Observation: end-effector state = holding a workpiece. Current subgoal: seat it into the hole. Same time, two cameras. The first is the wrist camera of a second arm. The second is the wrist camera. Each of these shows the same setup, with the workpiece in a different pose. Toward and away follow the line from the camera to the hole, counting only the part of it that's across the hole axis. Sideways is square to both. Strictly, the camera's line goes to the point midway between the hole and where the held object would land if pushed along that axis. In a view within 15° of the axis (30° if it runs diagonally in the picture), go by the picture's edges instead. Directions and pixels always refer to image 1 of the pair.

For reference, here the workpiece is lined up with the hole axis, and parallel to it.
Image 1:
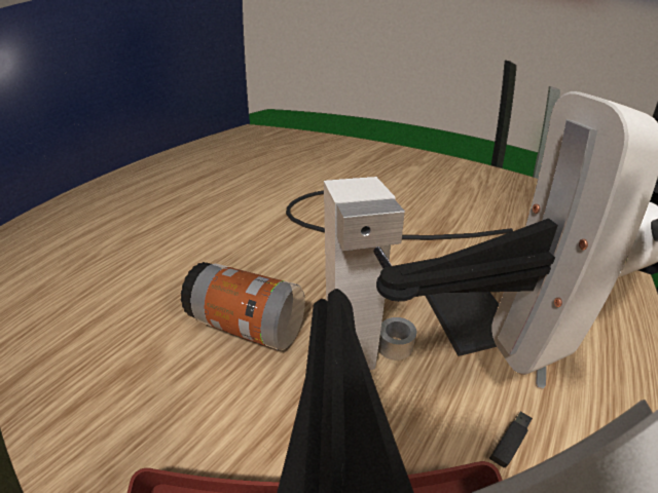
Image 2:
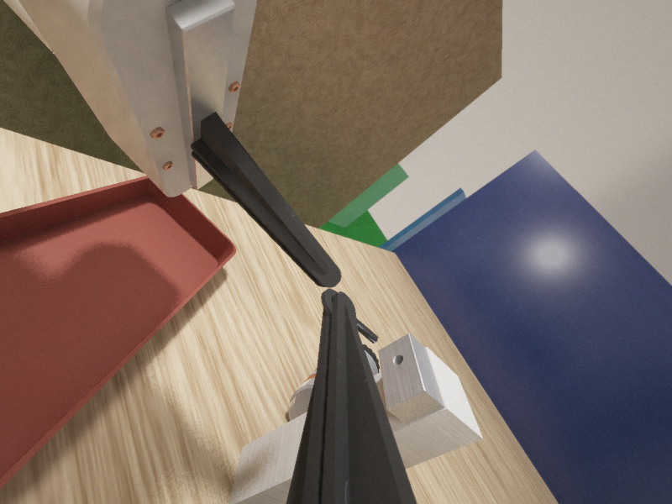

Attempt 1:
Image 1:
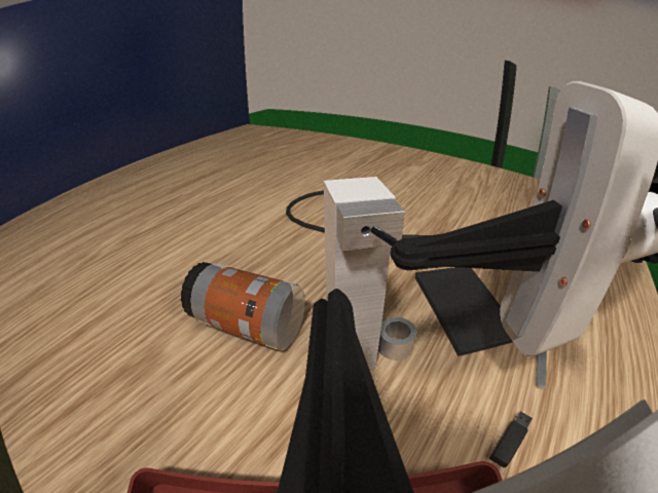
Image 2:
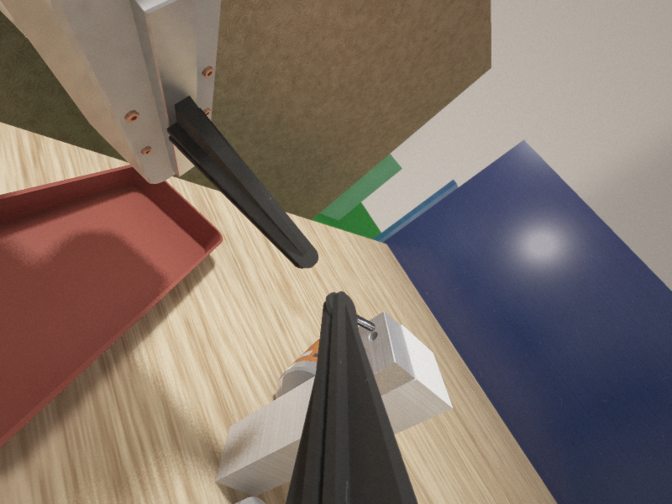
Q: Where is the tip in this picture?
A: x=373, y=229

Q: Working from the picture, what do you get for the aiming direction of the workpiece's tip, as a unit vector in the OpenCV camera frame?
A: [-0.50, -0.43, 0.75]

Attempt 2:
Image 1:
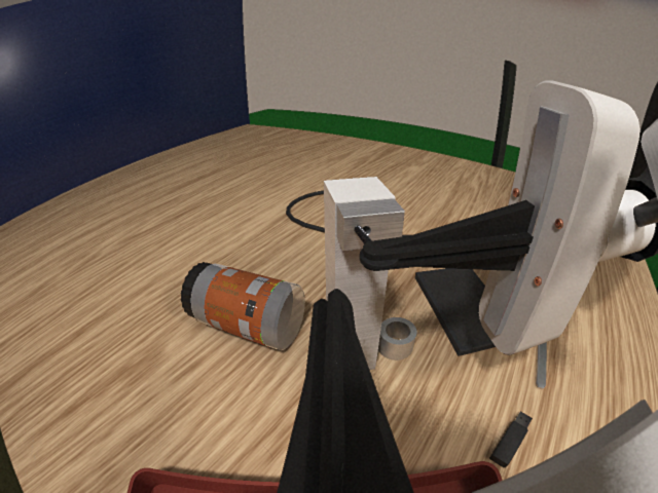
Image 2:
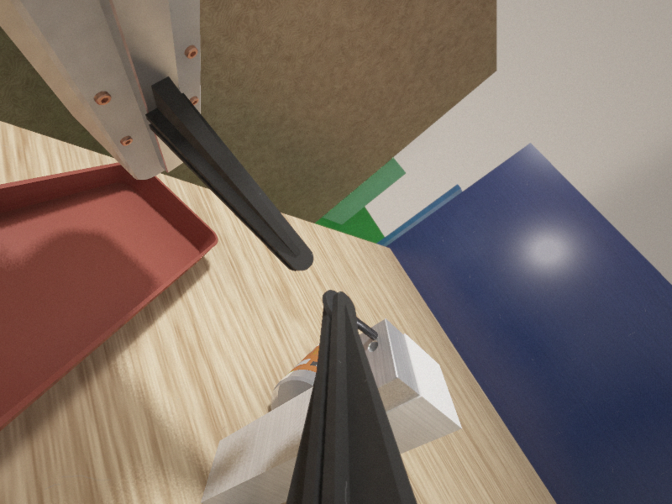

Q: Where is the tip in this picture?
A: x=357, y=228

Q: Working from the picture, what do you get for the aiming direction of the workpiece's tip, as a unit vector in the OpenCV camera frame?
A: [-0.29, -0.51, 0.81]
